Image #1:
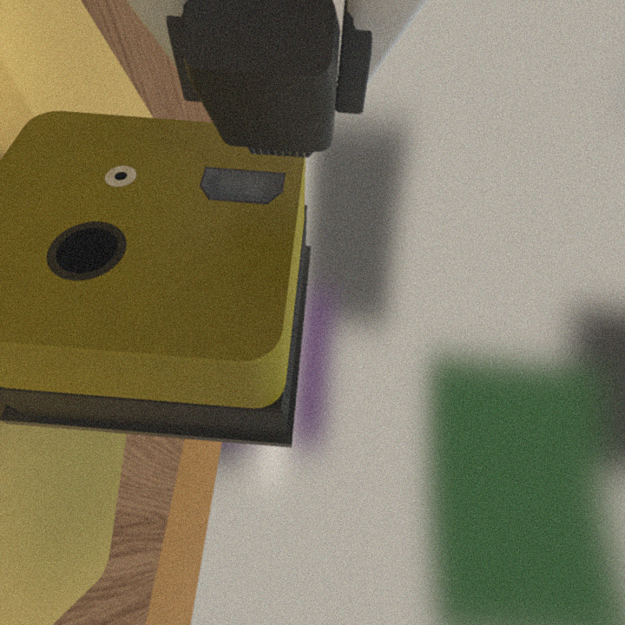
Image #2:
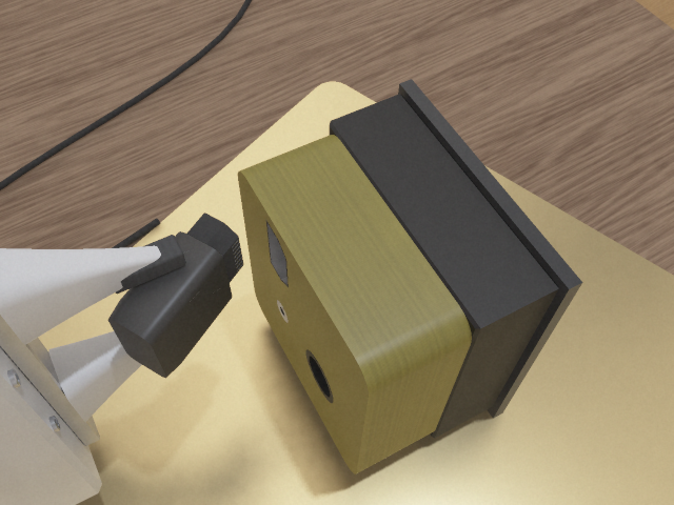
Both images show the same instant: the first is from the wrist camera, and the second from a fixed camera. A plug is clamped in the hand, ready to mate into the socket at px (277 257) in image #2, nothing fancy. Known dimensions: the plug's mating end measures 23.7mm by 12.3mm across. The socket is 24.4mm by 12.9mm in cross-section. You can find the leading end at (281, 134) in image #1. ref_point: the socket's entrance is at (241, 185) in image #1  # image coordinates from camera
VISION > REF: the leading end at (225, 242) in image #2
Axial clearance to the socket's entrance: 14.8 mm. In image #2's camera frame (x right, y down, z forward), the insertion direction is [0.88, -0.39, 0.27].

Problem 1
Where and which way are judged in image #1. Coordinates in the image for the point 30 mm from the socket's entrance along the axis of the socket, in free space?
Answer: (228, 92)
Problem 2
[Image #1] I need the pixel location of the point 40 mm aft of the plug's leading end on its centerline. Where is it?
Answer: (261, 42)
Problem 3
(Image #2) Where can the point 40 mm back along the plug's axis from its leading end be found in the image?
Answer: (145, 340)
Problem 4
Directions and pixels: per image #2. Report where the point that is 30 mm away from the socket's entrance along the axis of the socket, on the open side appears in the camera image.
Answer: (193, 294)
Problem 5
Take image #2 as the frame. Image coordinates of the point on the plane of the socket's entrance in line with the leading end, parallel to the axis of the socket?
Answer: (268, 224)
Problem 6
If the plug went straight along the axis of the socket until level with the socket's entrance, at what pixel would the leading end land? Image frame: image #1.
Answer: (283, 176)
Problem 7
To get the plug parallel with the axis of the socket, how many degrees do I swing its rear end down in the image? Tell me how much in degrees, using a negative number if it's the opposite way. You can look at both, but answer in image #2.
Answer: -26
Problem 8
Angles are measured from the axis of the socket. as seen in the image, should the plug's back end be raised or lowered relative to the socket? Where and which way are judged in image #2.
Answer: it should be raised.
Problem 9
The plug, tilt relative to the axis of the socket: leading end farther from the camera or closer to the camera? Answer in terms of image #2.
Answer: farther
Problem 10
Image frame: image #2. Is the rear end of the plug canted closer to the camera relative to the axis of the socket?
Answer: yes
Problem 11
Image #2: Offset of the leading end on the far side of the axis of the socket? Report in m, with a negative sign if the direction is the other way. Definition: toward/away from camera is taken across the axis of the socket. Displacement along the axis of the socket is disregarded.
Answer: -0.0074
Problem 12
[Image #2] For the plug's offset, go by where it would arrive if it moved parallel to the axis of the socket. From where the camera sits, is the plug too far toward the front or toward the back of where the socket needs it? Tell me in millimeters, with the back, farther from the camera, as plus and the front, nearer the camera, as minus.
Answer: -7.4 mm
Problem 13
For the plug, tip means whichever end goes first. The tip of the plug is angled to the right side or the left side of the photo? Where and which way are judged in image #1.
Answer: It is angled to the right side.
